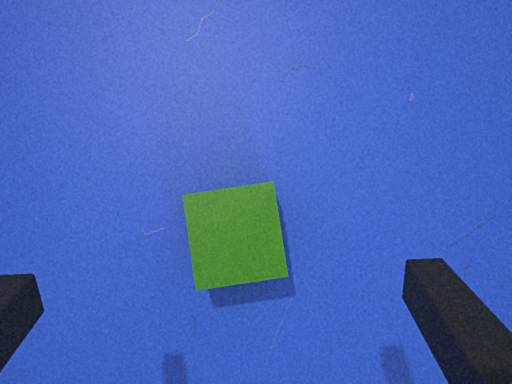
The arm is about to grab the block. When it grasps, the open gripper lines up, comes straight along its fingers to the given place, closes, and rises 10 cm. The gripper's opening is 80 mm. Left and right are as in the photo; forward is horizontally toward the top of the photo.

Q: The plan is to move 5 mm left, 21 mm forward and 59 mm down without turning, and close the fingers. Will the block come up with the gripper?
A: No.

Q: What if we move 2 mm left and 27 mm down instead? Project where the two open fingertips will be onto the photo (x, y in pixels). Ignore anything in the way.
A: [82, 276] and [364, 265]
